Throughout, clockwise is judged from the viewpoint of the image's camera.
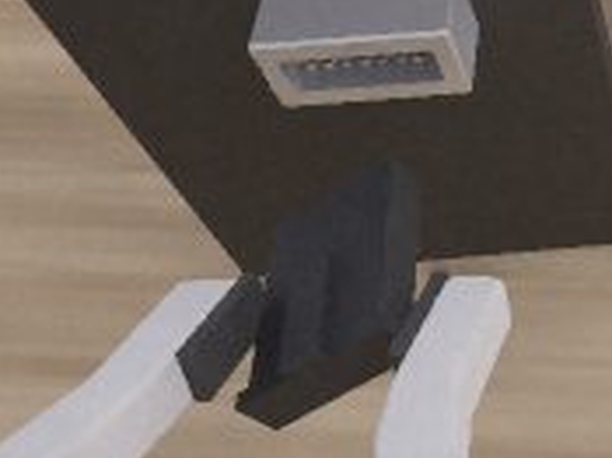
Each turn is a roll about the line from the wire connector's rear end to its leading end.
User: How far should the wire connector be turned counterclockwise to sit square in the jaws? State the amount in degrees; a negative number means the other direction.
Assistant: -26.7
